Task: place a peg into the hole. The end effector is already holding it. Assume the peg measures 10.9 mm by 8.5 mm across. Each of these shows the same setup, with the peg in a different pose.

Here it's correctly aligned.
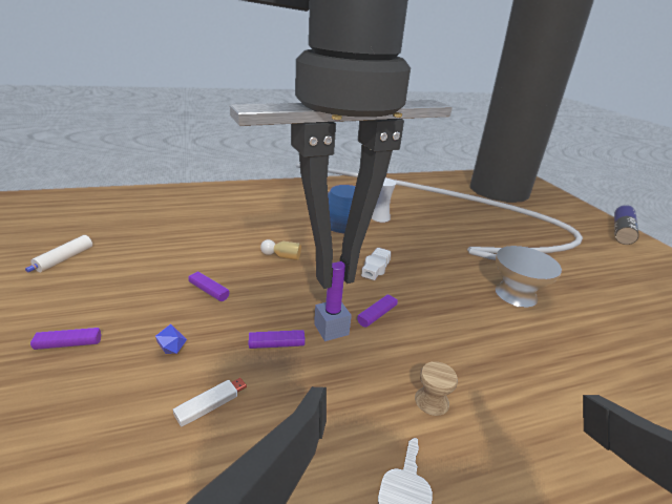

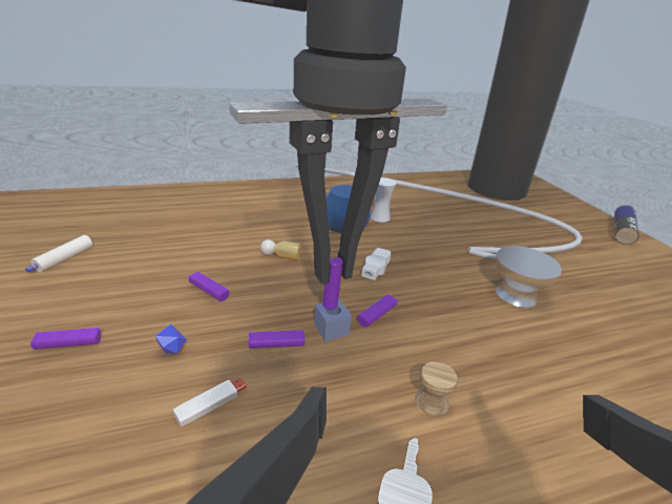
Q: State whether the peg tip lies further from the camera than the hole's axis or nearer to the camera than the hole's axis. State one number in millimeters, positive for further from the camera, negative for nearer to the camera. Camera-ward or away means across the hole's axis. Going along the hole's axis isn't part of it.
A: 4.4
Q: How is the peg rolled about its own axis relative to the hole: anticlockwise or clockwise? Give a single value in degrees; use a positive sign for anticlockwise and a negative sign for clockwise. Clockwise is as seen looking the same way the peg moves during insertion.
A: 4
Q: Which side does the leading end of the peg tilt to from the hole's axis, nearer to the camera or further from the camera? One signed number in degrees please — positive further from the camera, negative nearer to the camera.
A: -2
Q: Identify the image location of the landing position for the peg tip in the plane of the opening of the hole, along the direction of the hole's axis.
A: [330, 305]

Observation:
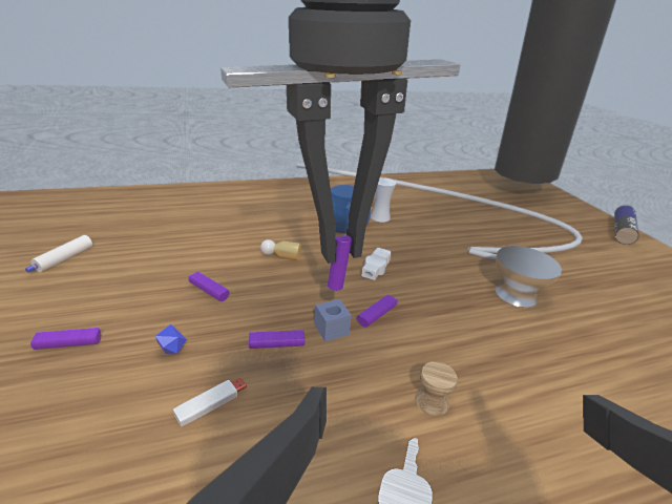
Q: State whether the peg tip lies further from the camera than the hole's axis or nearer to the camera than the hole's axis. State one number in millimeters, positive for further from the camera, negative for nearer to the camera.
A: -0.1
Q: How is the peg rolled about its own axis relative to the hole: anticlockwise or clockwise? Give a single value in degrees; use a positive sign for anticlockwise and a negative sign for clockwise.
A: -3
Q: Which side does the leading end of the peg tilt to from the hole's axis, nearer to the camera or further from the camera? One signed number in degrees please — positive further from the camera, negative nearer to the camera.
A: -2
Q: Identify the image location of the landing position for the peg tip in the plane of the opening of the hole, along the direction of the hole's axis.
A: [333, 309]

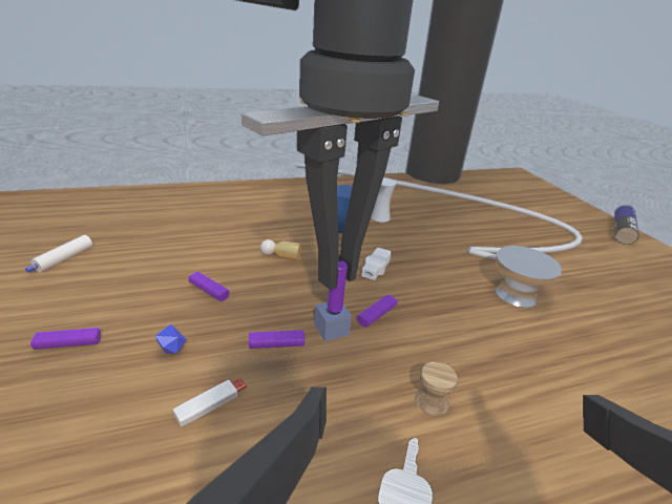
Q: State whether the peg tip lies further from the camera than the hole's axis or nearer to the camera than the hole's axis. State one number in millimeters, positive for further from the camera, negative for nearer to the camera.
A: 1.4
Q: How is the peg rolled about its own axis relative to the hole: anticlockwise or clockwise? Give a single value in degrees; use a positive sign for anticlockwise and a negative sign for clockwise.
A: 4
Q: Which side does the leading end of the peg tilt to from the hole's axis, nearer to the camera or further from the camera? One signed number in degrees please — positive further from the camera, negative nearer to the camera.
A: 0
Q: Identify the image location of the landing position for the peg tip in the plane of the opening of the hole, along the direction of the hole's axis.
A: [335, 308]

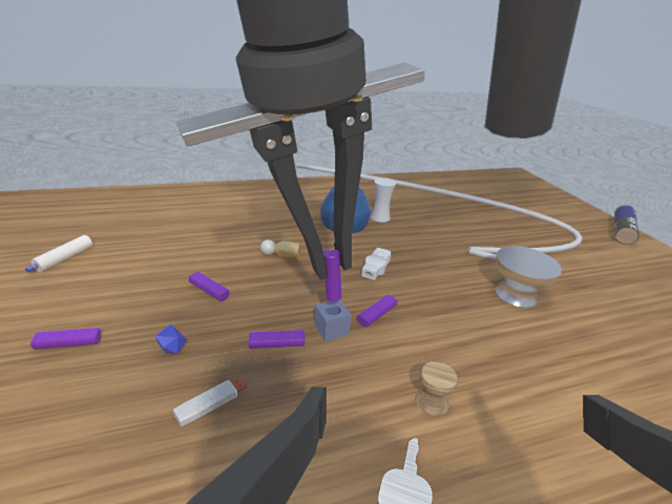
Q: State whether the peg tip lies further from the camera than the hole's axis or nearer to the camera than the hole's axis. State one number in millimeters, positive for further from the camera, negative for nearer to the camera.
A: 0.0
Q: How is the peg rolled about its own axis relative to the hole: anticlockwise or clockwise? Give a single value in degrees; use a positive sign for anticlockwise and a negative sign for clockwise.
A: -22
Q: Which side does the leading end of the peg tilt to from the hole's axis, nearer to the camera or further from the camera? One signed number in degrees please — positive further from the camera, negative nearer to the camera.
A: 3
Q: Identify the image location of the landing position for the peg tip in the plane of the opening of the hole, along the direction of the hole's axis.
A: [333, 309]

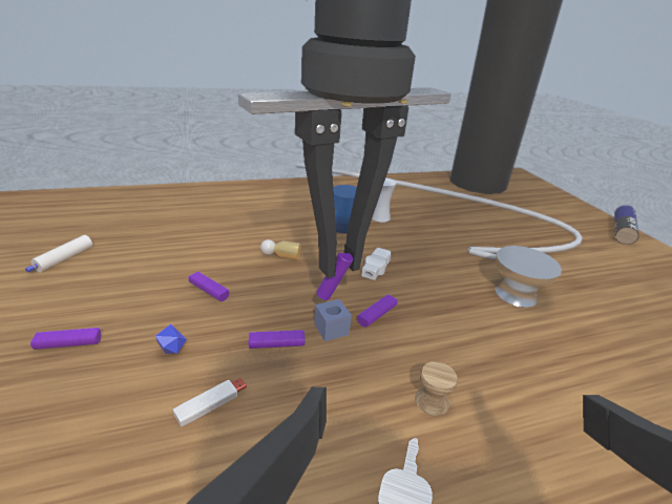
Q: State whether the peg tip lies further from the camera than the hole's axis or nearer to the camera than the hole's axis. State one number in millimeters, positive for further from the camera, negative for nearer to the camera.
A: 6.4
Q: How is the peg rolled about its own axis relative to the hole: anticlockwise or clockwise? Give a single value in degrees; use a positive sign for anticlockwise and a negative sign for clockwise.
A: 0
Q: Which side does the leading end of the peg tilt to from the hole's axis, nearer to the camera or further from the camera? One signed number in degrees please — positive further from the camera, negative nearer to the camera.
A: 2
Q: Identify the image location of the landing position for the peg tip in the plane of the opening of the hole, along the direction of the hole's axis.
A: [322, 303]
